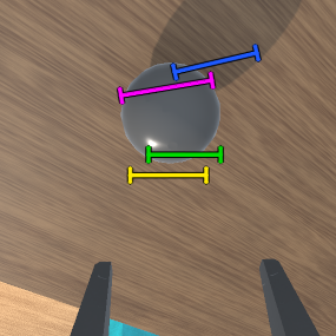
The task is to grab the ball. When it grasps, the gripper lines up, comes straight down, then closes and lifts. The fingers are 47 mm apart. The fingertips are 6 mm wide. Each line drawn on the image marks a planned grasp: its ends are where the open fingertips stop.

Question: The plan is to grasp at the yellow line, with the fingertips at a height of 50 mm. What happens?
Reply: The fingers miss it, and close on air.
